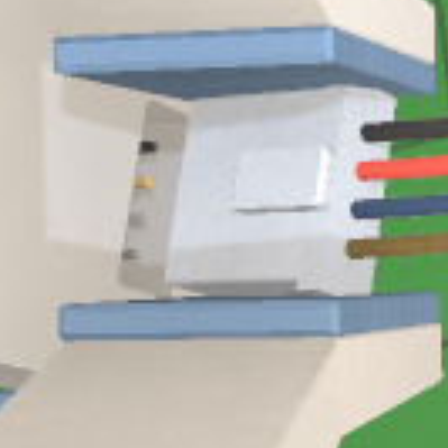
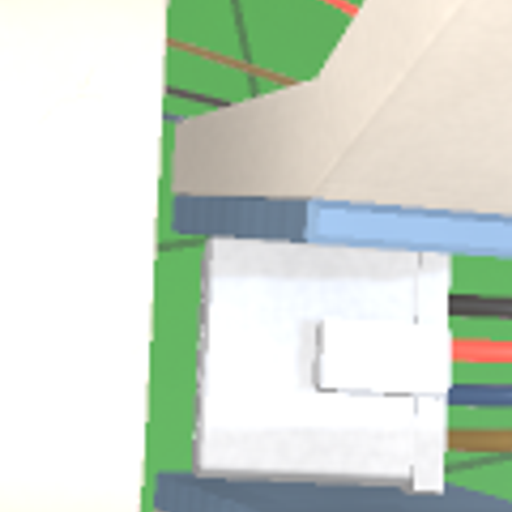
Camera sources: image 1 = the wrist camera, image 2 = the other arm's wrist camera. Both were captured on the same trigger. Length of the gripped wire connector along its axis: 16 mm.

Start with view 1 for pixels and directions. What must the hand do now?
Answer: It's lined up and straight, so slide it straight in.
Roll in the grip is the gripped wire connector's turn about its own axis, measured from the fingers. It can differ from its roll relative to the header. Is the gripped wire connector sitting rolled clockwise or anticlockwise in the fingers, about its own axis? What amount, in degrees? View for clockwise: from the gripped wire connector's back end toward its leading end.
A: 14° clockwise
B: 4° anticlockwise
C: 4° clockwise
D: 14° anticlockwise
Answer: A
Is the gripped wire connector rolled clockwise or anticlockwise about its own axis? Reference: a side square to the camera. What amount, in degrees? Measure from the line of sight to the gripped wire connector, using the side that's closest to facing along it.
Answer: 17° clockwise
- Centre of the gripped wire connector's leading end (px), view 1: (200, 198)
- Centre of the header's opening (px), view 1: (159, 199)
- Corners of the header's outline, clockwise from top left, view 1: (147, 97), (199, 119), (171, 300), (116, 285)
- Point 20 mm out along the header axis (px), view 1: (359, 189)
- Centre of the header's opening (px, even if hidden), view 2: (133, 352)
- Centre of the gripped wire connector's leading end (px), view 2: (199, 357)
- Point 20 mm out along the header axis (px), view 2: (441, 371)
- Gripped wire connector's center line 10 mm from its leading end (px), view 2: (353, 366)
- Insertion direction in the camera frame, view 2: [-0.98, -0.06, -0.20]
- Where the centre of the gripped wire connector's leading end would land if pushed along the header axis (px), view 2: (132, 353)
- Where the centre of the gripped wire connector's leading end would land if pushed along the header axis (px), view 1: (160, 200)
